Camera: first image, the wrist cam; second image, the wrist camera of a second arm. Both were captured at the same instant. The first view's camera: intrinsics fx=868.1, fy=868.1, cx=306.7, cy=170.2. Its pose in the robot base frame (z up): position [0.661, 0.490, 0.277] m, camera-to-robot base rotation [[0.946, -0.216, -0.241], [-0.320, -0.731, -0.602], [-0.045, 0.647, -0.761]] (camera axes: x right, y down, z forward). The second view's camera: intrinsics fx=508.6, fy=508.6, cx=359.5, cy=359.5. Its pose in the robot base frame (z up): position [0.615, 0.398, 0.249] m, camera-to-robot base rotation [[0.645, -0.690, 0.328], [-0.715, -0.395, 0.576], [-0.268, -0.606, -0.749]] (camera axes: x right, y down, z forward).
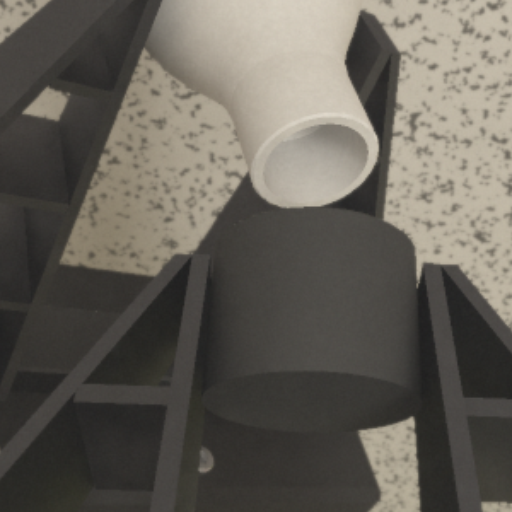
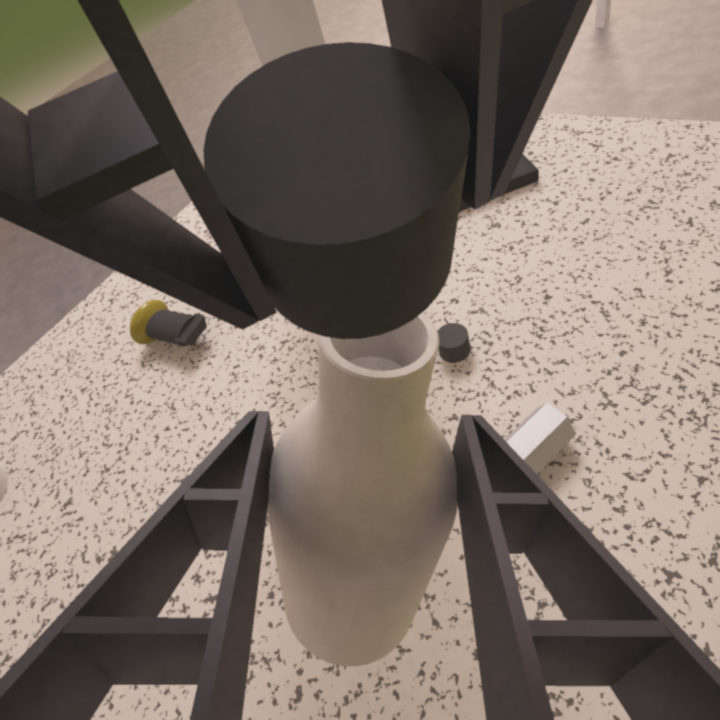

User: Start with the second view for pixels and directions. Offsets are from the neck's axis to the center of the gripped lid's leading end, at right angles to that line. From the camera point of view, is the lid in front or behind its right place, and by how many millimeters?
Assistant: In front, 1.3 mm
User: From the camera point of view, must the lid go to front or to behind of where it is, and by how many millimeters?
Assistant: To behind, 1.3 mm
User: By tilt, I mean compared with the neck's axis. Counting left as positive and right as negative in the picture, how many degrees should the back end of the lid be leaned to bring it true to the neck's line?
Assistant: -6°
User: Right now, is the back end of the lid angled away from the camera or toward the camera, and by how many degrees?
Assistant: Toward the camera, 20 degrees
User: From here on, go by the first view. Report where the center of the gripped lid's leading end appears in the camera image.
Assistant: [314, 252]
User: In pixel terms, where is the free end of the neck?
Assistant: [316, 165]
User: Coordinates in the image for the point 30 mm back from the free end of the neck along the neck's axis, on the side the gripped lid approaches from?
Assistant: [410, 406]
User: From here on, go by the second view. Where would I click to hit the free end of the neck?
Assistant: [379, 333]
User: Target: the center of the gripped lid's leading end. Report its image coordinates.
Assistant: [353, 252]
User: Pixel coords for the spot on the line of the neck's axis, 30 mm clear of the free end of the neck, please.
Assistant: [410, 54]
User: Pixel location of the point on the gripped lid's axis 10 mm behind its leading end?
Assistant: [342, 181]
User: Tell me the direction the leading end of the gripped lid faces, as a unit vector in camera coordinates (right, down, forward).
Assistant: [0.08, 0.39, 0.92]
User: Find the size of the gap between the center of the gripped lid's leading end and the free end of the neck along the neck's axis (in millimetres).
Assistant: 12.3
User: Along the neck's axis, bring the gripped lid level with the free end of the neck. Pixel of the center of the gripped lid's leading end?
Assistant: [349, 338]
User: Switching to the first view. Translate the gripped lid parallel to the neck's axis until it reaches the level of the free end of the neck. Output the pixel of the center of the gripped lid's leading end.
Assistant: [284, 165]
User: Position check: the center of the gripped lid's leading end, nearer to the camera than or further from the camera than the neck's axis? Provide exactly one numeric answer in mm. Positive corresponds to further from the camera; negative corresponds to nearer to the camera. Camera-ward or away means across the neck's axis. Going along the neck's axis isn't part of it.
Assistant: -1.7
